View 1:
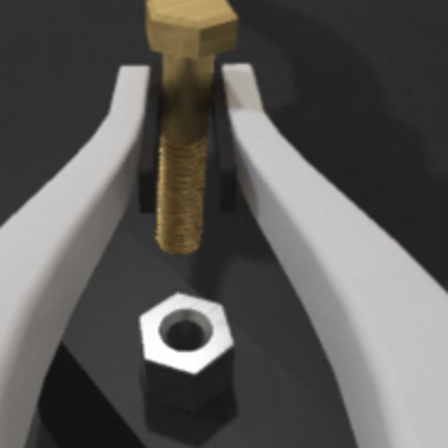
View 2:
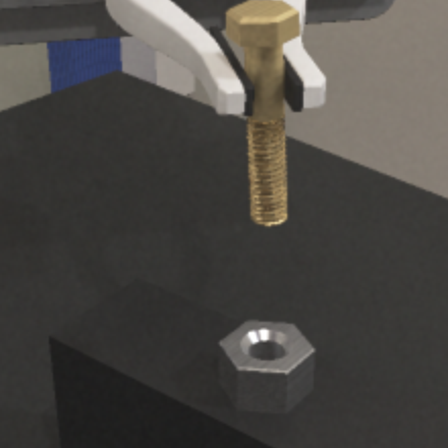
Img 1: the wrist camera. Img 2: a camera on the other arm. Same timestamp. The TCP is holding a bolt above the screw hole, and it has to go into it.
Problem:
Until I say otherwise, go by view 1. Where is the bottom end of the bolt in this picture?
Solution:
(178, 240)
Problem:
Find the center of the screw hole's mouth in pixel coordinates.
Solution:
(185, 329)
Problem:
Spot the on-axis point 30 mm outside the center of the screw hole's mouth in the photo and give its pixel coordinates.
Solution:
(185, 218)
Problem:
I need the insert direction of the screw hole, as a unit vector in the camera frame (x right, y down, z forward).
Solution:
[0.00, 0.89, 0.45]
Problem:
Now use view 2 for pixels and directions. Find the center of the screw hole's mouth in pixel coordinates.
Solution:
(266, 344)
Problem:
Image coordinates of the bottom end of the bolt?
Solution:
(269, 217)
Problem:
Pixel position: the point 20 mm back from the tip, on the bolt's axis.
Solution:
(266, 131)
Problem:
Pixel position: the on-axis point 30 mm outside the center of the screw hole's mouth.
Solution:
(269, 228)
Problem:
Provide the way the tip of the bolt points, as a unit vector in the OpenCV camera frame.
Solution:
[0.07, 0.85, 0.52]
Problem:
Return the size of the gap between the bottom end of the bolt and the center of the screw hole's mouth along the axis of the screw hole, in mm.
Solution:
29.4 mm
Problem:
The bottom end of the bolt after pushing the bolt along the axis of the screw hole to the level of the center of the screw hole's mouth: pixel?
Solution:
(266, 330)
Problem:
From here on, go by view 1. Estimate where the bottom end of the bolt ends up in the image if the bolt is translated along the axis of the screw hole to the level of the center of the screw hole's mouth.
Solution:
(179, 352)
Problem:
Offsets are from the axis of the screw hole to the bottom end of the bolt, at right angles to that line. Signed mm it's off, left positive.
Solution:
1.3 mm
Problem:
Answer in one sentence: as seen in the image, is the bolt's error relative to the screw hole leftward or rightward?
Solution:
Its error is leftward.
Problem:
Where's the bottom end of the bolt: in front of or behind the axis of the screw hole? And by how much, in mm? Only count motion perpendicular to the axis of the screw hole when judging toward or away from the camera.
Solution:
in front, 5.6 mm
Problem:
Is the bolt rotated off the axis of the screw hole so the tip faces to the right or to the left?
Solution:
left
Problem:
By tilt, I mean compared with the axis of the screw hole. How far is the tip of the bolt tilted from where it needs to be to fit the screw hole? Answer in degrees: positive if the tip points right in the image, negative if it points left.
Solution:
-2.6°
